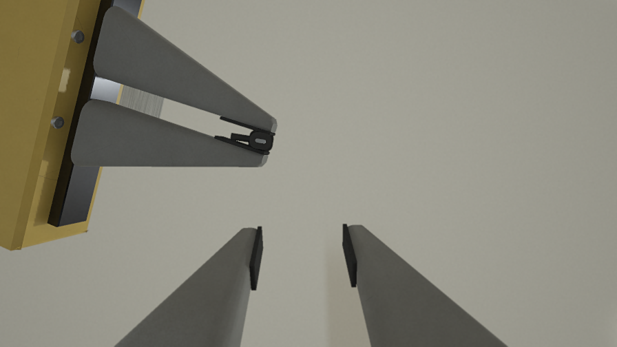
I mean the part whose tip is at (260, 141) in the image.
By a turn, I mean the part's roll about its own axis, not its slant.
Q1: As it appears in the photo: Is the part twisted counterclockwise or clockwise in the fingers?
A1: Counterclockwise
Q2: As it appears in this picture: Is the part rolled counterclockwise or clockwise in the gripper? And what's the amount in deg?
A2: Counterclockwise, 8°
